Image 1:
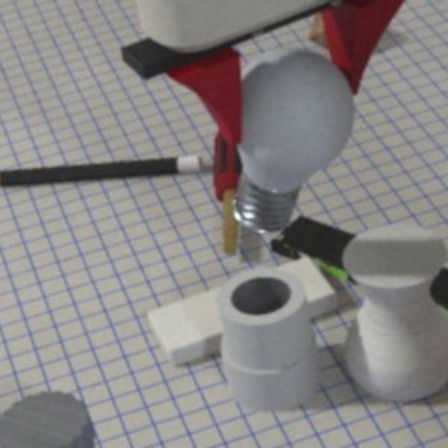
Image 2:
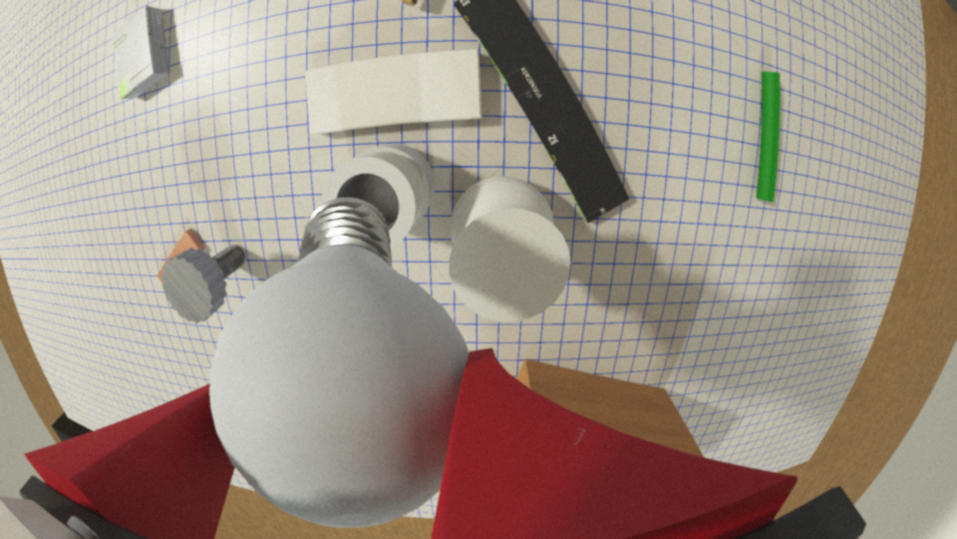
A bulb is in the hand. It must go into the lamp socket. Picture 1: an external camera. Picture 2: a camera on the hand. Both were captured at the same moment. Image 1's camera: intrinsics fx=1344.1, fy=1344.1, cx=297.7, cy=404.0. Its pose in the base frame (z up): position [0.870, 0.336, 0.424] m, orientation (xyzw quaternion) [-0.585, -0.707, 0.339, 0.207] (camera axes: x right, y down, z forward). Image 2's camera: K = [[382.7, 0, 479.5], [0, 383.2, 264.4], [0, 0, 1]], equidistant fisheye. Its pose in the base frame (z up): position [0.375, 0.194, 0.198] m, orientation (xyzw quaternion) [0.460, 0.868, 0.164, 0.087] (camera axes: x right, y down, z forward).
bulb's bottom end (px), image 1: [261, 213]
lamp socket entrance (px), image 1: [261, 295]
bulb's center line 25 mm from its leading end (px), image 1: [274, 170]
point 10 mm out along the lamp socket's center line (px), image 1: [258, 278]
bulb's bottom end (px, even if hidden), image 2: [347, 234]
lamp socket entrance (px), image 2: [366, 206]
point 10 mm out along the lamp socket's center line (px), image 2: [359, 212]
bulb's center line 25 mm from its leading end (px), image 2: [344, 287]
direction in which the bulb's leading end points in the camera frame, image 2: [-0.25, -0.58, 0.77]
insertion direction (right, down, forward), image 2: [0.00, -0.37, 0.93]
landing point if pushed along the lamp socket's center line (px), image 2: [380, 203]
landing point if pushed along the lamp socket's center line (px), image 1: [272, 290]
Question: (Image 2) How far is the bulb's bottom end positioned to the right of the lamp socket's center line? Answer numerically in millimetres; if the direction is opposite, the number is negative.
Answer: 6.1
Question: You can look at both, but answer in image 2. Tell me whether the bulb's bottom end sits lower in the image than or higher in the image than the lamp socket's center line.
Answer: higher
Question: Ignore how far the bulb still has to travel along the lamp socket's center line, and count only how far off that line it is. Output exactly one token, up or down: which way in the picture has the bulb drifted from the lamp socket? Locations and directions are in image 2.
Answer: up
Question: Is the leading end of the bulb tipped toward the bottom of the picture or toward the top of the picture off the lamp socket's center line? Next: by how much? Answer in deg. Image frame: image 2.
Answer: up, 15 degrees
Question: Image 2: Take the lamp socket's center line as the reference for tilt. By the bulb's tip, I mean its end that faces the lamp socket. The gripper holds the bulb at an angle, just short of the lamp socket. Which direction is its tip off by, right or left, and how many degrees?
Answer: Left, 15 degrees
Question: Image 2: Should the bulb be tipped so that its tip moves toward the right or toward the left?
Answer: Its tip should move toward the right.
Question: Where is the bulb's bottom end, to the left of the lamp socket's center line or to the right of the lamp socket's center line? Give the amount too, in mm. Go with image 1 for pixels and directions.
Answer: right, 5.6 mm
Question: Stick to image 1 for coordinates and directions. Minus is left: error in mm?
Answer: 5.6 mm
